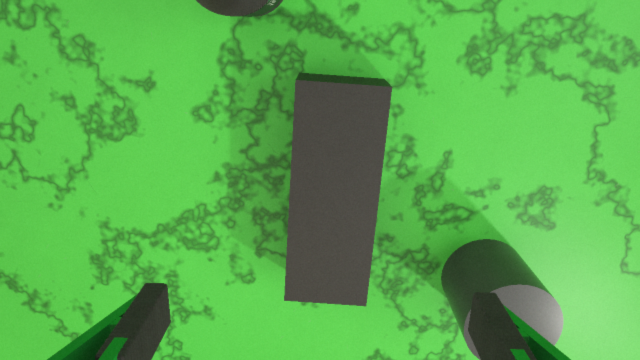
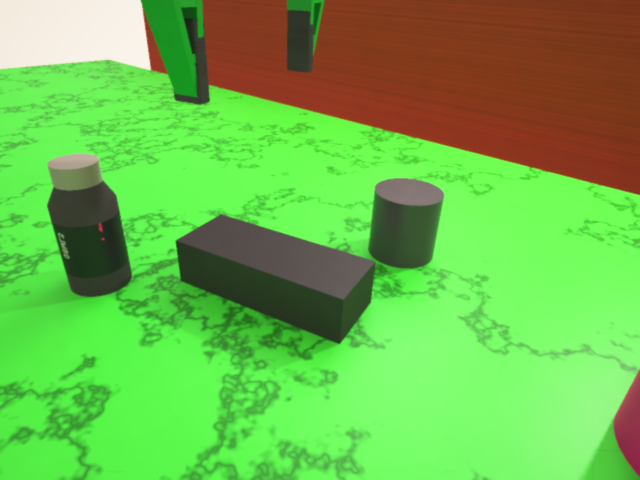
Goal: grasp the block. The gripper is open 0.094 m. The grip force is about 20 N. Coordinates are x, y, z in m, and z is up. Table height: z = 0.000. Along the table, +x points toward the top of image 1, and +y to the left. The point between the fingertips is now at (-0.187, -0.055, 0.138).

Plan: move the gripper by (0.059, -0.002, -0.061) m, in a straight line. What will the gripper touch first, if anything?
Nothing
